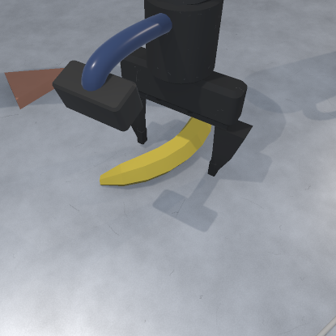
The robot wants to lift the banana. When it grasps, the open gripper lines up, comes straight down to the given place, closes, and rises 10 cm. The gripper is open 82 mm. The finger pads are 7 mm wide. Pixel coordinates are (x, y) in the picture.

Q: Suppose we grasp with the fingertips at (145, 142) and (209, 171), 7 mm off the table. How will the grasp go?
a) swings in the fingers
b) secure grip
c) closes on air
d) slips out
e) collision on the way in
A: b
